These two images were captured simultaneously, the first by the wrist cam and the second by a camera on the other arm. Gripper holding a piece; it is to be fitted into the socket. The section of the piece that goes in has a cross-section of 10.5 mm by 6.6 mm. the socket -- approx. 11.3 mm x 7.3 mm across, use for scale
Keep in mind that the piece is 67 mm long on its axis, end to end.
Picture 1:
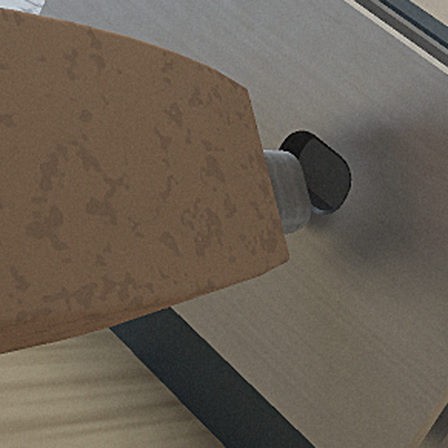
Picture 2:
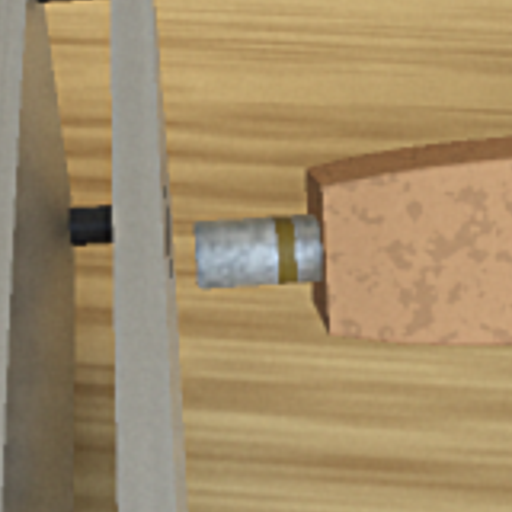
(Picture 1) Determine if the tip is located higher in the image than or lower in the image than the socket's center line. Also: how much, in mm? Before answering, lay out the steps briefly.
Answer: Tip at (287, 192), socket at (312, 172)
Gap along the axis ≈ 2.7 mm
Pushed straight in, it lands at (300, 192)
Its miss has a component of 20.1 px toward the bottom of the picture
Scale that way ≈ 7.7 px/mm
Offset = 20.1 / 7.7 = 2.6 mm
Answer: Lower, 2.6 mm
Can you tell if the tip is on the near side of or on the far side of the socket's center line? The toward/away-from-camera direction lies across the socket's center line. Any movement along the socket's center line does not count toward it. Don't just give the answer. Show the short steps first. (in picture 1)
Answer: Picture 1: tip at (287, 192), socket at (312, 172)
Picture 2: tip at (195, 255), socket at (168, 234)
Let g be the gap along the axis, d the offset away from picture 1's camera, and s the offset downward in picture 1
s ≈ 2.6 mm
In picture 1 it looks 3.1 mm out along the axis: 0.58 g + 0.81 d - 0.02 s = 3.1
In picture 2 it looks 2.8 mm out along the axis: 1.0 g + 0.02 s = 2.8
Solving: g = 2.7 mm, d = 1.9 mm
Answer: Far side
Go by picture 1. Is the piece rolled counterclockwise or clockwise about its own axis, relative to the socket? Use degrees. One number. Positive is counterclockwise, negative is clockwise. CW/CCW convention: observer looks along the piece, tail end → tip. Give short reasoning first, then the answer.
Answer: Across its tip, its midline runs from (277, 155) to (296, 229)
Matched to the socket, that would run from (261, 170) to (313, 214)
So it's rolled about 38° clockwise
Answer: -38
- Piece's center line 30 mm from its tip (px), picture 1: (96, 192)
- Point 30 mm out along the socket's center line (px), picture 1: (132, 166)
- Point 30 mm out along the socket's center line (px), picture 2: (453, 216)
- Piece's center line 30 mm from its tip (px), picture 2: (475, 237)
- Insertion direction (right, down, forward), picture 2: [-1.00, 0.06, 0.00]
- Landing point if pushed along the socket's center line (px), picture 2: (170, 256)
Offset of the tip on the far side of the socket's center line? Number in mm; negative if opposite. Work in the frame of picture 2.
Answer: +2.2
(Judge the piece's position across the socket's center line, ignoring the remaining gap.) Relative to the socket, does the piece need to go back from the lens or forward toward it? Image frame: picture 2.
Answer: Forward toward the lens, 2.2 mm.
